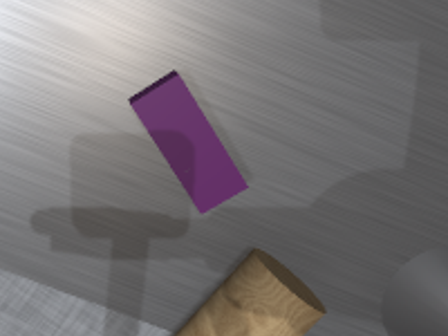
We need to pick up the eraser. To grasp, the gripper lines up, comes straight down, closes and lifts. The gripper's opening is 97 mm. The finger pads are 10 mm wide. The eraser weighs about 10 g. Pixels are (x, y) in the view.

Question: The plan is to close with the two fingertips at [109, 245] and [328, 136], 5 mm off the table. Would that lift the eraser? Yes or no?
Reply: Yes
